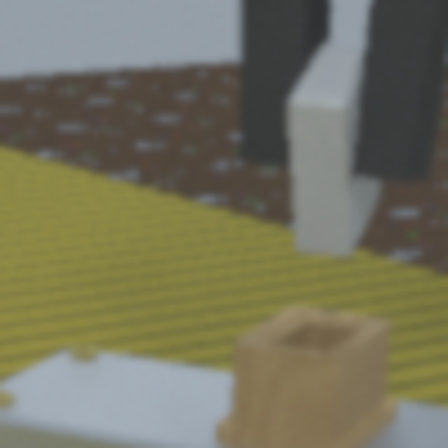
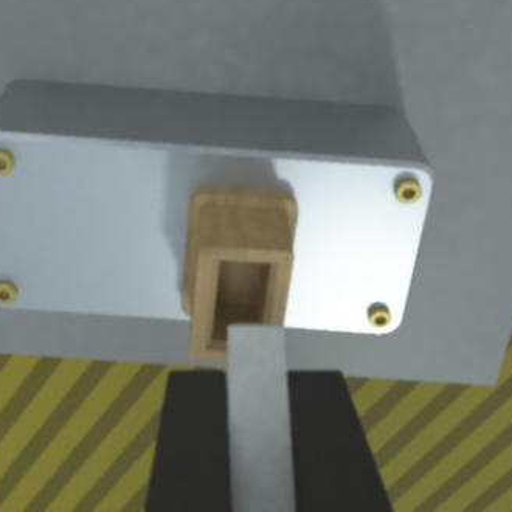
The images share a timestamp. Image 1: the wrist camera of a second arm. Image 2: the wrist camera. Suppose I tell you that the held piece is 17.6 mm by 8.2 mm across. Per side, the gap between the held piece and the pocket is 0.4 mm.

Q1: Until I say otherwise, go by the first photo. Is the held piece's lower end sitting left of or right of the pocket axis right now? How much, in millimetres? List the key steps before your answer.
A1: Leading end at (339, 228), pocket at (314, 331)
Gap along the axis ≈ 14.7 mm
Pushed straight in, it lands at (333, 323)
Its miss has a component of 17.6 px right
Scale that way ≈ 6.7 px/mm
Offset = 17.6 / 6.7 = 2.6 mm
Answer: right, 2.6 mm

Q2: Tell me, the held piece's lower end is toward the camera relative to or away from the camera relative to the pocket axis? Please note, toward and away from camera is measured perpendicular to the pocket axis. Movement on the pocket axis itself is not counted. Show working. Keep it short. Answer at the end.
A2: The first photo: leading end at (339, 228), pocket at (314, 331)
The second photo: leading end at (253, 346), pocket at (240, 307)
Let g be the gap along the axis, d the offset away from the first photo's camera, and s the offset to the right in the first photo
s ≈ 2.6 mm
In the first photo it looks 15.5 mm out along the axis: 0.97 g + 0.25 d = 15.5
In the second photo it looks 5.8 mm out along the axis: 0.68 g - 0.73 d - 0.13 s = 5.8
Solving: g = 14.6 mm, d = 5.2 mm
Answer: away

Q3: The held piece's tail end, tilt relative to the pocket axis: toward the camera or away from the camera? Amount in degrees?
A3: toward, 20 deg

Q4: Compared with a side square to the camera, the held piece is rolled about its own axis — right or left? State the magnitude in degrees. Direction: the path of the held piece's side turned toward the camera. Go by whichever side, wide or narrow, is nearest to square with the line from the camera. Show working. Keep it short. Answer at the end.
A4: Across its leading end, its midline runs from (319, 225) to (359, 230)
Square to the camera, that would run from (318, 228) to (359, 227)
So it's rolled about 16° left
Answer: left, 16 deg

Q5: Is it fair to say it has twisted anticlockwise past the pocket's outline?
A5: Yes

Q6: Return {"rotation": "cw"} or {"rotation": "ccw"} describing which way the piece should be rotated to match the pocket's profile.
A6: {"rotation": "cw"}

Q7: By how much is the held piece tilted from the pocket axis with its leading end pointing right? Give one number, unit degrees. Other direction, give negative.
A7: 5

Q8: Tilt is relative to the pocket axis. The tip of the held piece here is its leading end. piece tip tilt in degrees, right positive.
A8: 5
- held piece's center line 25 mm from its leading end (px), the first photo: (331, 78)
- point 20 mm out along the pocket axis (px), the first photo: (323, 198)
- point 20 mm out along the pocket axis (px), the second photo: (245, 400)
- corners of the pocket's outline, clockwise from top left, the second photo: (219, 264), (271, 268), (260, 348), (210, 345)
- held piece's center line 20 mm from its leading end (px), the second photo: (257, 488)
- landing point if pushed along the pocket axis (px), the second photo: (248, 282)

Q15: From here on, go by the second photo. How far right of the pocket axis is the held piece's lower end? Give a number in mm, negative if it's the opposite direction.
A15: 1.7

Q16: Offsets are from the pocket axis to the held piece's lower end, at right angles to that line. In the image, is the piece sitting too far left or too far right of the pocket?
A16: Right

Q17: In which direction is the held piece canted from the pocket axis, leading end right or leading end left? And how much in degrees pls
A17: right, 2 deg
